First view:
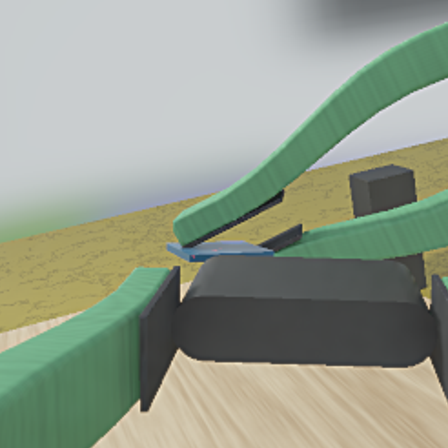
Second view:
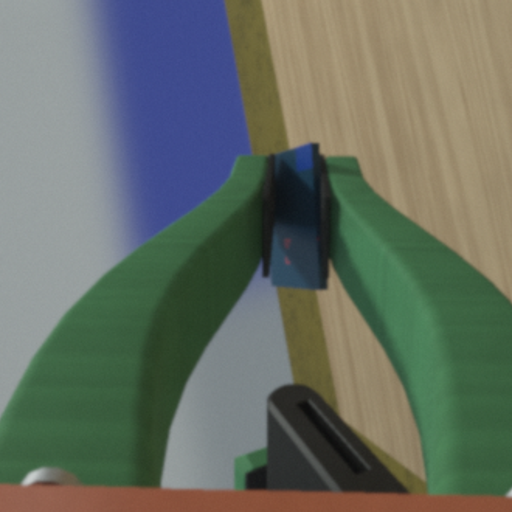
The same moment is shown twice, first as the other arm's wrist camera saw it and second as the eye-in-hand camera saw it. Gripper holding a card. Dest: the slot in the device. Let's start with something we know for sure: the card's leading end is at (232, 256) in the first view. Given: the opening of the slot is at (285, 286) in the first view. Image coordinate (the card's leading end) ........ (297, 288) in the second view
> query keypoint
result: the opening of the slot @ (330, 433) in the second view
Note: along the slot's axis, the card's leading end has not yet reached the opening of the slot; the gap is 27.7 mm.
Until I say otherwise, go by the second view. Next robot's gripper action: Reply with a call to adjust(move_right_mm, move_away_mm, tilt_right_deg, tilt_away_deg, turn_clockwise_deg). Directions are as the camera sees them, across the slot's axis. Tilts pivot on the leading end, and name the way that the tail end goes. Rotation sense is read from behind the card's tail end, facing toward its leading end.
adjust(7.8, -13.3, 4, -22, 0)

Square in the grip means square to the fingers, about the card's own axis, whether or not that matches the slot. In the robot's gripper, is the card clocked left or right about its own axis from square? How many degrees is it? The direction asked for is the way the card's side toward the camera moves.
Right, 28°
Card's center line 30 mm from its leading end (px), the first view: (206, 246)
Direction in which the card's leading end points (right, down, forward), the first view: [0.35, 0.06, -0.93]
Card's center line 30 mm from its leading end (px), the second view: (290, 158)
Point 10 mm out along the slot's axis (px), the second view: (331, 393)
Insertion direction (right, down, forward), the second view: [0.00, 0.97, 0.23]
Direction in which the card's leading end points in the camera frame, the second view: [0.05, 0.99, -0.16]
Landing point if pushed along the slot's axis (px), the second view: (296, 394)
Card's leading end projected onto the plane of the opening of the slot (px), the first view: (221, 285)

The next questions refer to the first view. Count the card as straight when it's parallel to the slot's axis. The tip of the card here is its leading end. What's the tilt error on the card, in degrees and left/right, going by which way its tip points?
19° right

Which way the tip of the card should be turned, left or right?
It should be turned to the left.
